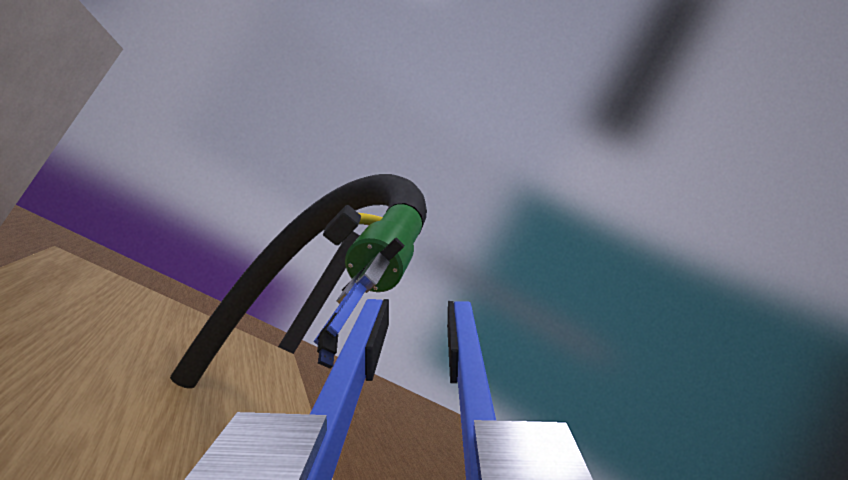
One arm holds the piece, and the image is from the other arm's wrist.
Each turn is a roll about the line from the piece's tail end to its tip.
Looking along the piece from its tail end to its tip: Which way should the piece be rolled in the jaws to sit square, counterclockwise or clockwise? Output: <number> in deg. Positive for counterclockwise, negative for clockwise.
0
